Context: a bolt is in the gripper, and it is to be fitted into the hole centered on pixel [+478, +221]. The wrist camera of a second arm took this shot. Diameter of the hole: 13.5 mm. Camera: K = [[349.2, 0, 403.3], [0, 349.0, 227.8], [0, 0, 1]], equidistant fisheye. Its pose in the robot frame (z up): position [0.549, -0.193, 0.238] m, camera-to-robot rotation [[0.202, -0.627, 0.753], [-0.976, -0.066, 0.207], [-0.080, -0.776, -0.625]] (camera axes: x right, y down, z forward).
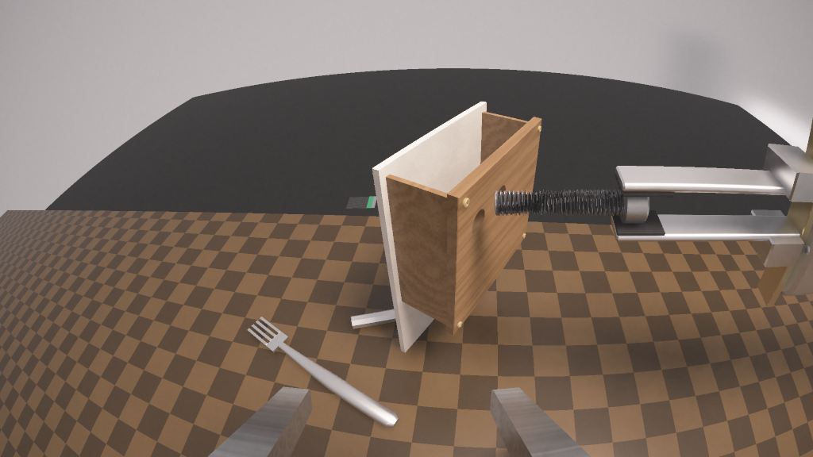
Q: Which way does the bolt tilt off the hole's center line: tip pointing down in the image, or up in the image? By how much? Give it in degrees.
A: 20° down

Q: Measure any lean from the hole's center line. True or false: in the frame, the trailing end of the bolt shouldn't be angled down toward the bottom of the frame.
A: False

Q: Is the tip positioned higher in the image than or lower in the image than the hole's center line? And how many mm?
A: 11.2 mm higher

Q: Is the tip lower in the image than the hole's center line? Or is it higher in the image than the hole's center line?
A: higher

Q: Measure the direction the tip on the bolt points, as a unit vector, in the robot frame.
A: [0.11, 0.98, -0.17]

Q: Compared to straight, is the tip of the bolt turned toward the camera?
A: Yes

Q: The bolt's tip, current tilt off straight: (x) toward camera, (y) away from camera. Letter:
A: x

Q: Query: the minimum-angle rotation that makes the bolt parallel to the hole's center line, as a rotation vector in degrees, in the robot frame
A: [9, -4, -20]

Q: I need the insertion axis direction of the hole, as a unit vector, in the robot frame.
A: [0.44, 0.90, 0.00]

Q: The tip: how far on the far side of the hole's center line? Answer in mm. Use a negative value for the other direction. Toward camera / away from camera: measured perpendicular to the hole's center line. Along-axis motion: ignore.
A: -9.1

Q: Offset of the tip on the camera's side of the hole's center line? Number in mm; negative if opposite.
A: 9.1
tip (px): [495, 203]
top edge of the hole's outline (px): [483, 209]
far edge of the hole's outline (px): [482, 223]
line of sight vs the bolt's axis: 82°
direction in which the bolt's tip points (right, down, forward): [-0.92, 0.00, 0.39]
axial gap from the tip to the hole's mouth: 8.3 mm
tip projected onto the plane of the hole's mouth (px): [480, 197]
